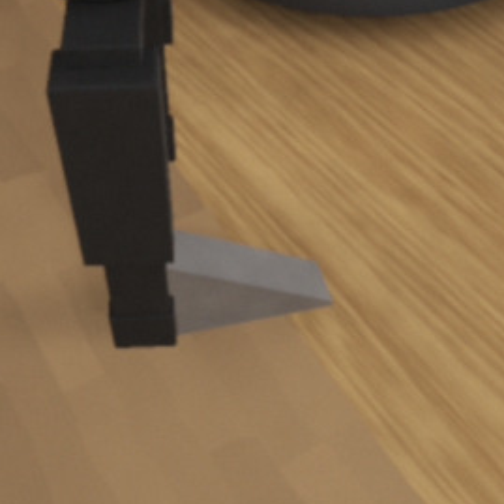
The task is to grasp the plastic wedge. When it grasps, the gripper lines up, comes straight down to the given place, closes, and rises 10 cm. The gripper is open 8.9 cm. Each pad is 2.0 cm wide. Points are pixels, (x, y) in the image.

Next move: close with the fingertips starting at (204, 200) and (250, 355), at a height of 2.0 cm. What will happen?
It's held firmly, and lifts cleanly.
